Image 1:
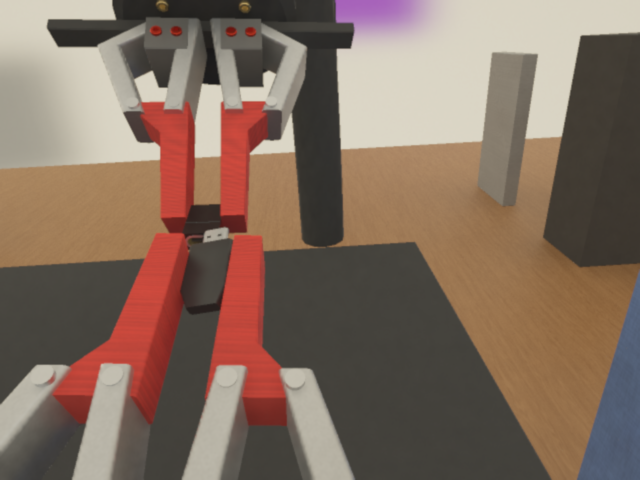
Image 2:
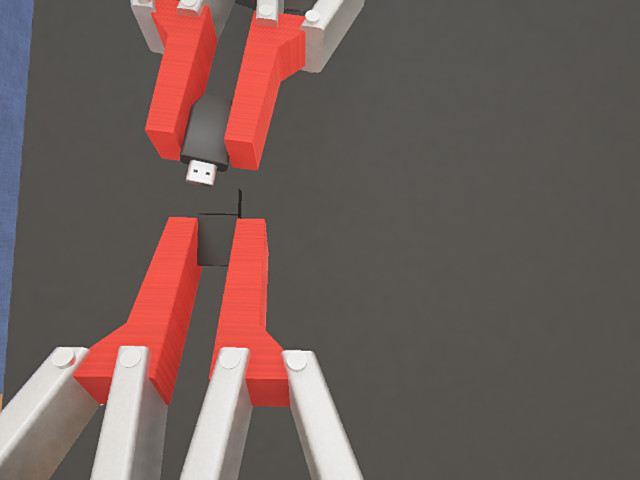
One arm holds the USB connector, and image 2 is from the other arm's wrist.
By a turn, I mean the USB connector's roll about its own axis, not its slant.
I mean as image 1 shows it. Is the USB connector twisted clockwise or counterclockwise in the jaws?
Counterclockwise
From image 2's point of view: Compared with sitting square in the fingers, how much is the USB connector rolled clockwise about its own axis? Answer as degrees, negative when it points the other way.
14
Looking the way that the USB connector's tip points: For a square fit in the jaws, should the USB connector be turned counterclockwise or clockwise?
Clockwise
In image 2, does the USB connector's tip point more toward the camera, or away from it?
Toward
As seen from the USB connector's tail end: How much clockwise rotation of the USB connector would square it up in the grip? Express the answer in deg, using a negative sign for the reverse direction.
14
